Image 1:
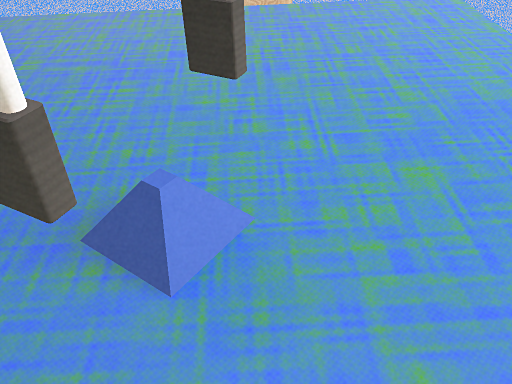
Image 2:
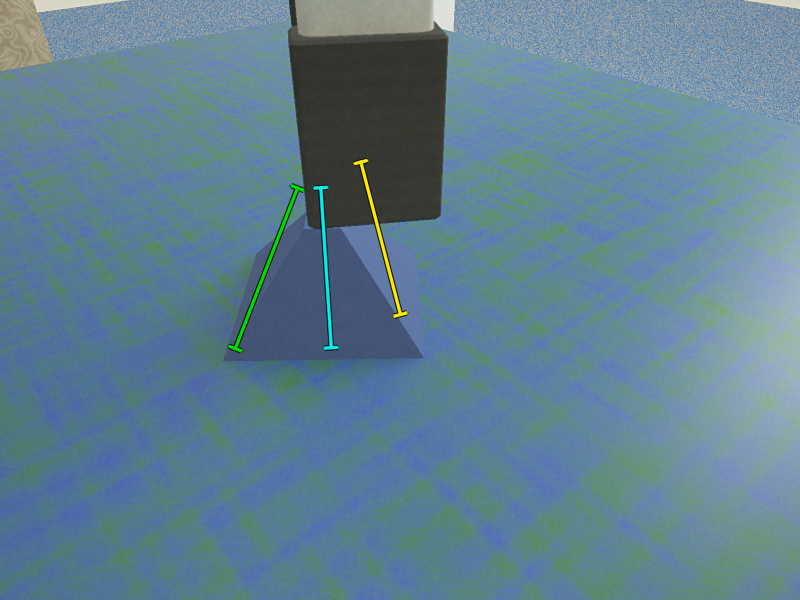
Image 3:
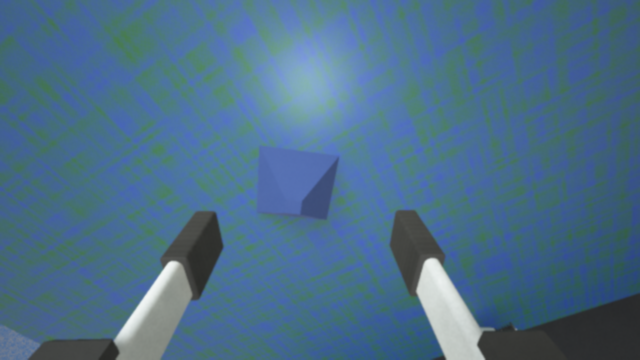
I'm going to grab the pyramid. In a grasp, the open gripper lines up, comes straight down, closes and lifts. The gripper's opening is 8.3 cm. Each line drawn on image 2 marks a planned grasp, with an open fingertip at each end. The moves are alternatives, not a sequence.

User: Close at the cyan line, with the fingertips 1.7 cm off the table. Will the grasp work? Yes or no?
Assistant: No

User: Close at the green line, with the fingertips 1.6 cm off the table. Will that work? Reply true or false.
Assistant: false
